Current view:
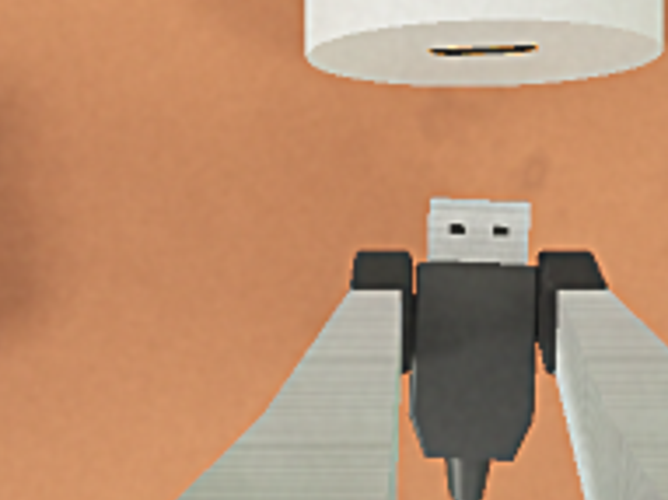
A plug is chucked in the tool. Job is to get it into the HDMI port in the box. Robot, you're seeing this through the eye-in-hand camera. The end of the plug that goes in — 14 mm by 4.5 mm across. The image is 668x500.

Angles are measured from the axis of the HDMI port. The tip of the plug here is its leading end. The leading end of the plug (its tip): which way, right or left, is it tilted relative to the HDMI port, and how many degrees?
Right, 3°
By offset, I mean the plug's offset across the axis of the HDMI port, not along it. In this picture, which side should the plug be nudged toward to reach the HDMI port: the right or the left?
It should be nudged toward the right.
